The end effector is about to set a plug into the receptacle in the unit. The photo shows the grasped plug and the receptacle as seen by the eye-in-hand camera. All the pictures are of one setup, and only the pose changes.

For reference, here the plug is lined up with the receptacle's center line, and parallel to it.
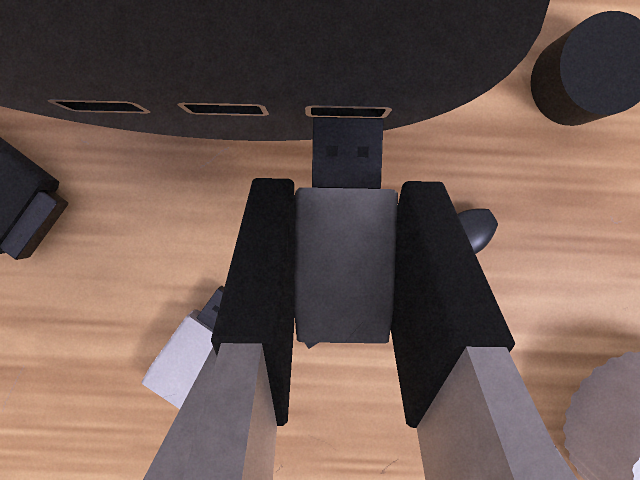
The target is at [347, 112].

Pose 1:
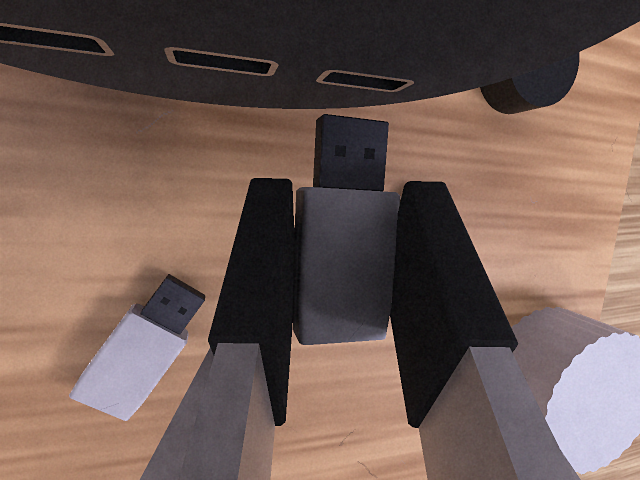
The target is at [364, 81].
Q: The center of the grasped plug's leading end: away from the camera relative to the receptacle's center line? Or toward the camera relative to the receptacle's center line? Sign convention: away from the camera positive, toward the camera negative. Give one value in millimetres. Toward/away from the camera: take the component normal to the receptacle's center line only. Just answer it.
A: 5

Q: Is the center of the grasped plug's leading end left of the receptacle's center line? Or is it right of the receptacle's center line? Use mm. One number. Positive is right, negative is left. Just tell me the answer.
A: -2

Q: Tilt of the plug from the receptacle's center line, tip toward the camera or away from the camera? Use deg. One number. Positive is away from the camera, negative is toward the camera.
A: 2

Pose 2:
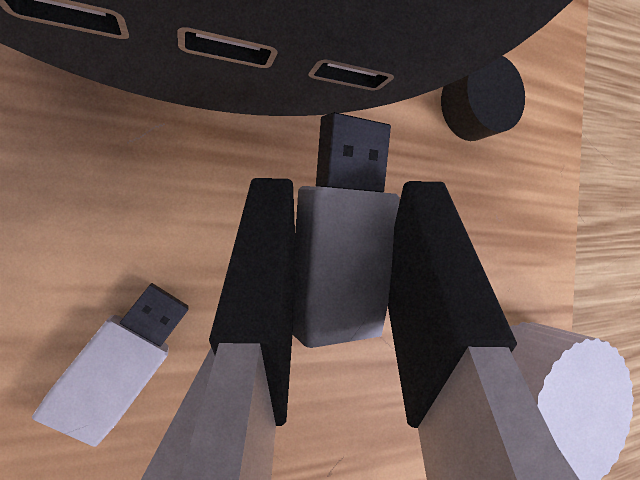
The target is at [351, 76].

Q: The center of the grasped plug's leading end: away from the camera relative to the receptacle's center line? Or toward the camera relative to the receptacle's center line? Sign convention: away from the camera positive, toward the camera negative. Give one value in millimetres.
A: -2

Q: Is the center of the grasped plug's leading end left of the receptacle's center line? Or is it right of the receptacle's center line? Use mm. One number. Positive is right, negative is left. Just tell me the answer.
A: 1

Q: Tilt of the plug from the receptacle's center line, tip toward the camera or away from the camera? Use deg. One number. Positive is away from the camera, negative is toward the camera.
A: -7

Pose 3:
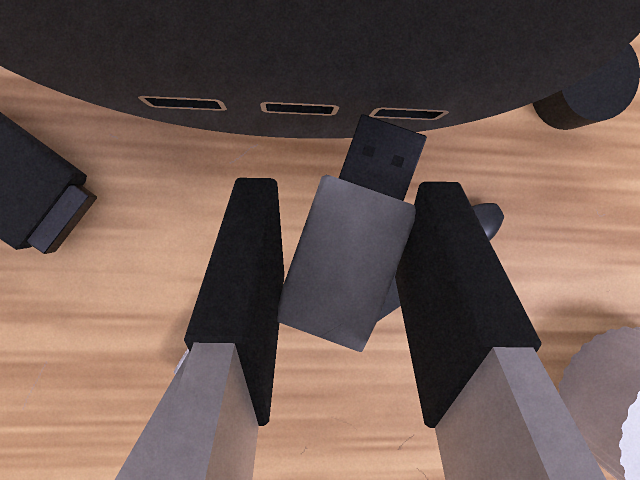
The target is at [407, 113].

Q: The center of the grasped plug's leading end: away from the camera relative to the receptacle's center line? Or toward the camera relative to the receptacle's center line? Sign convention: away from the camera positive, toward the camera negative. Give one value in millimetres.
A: -8

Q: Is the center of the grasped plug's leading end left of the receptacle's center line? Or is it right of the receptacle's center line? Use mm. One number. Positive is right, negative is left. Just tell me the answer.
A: -3

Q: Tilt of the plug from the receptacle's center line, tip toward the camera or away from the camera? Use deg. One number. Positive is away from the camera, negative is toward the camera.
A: 6

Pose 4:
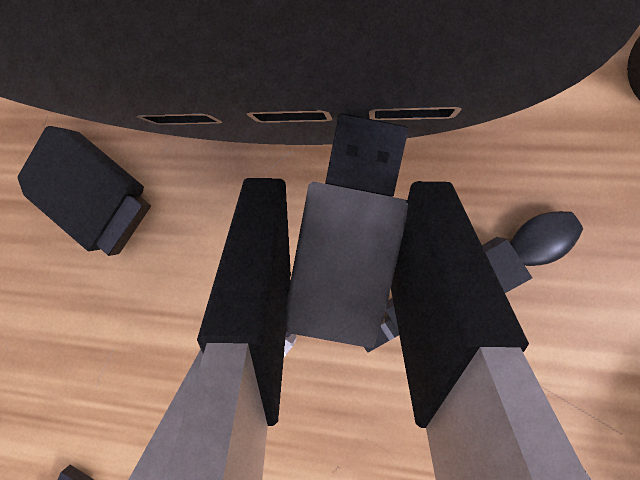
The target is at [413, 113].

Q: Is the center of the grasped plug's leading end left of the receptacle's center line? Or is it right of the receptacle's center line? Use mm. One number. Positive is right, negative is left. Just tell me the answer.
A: -7

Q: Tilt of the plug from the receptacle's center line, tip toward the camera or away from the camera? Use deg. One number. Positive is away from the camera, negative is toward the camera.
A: 0

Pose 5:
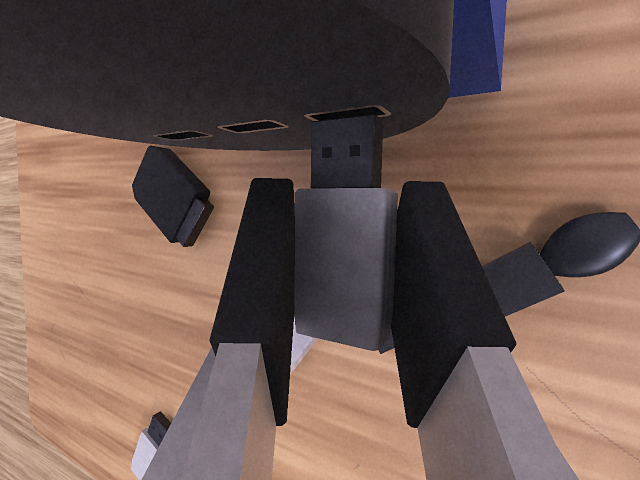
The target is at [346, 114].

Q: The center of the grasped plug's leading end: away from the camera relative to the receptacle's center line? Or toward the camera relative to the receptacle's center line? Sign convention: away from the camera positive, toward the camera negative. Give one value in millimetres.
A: 0

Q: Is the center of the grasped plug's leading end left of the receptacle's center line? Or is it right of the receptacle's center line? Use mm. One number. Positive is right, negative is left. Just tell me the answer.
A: 0

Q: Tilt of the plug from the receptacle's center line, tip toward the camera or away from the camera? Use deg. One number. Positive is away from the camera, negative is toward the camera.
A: 0
